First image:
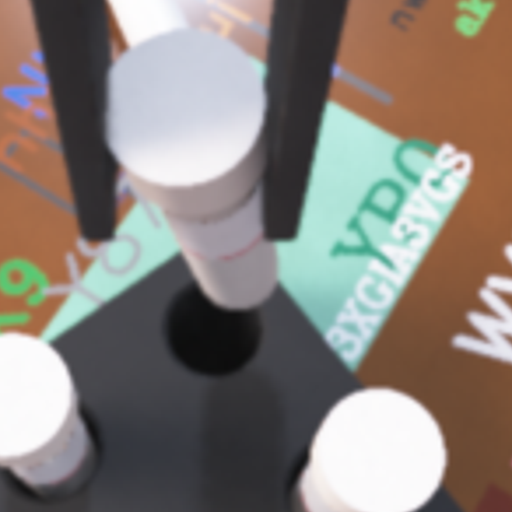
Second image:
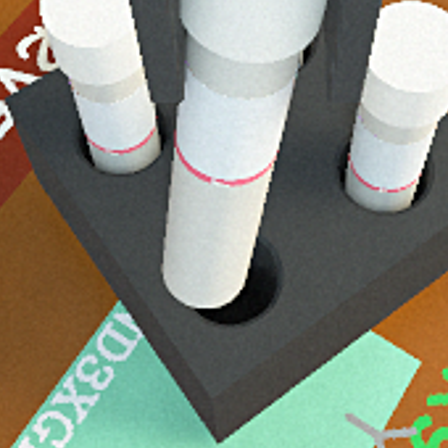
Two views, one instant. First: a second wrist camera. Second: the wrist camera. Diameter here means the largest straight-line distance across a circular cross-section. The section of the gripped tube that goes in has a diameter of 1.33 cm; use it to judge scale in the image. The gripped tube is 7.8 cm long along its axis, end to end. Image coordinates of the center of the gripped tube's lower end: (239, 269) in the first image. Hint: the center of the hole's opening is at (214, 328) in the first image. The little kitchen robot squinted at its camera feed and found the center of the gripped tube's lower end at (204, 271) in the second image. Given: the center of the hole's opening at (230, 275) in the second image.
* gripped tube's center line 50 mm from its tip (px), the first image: (209, 185)
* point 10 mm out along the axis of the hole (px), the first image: (215, 312)
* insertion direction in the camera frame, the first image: [0.00, 0.38, 0.93]
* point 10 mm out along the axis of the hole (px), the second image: (229, 255)
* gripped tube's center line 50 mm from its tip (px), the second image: (235, 90)
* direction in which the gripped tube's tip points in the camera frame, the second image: [-0.11, 0.60, 0.79]
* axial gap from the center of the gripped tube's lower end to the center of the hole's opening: 16.9 mm
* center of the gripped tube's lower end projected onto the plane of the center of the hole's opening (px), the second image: (207, 304)
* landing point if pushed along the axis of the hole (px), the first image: (235, 299)
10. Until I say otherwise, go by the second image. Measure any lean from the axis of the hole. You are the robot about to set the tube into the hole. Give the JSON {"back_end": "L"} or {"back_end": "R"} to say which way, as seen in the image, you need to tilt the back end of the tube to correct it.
{"back_end": "L"}
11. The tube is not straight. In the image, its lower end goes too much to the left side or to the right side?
left
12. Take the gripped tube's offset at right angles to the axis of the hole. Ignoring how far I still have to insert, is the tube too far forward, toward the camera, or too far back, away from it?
It's too far forward.
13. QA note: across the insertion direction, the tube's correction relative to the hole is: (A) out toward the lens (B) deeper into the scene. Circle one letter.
B
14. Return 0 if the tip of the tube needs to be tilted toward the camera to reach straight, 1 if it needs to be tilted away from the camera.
1
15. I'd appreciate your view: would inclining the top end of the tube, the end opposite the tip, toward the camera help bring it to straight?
Yes
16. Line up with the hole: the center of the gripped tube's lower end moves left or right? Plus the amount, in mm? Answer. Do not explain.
right, 4.2 mm
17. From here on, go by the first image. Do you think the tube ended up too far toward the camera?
No
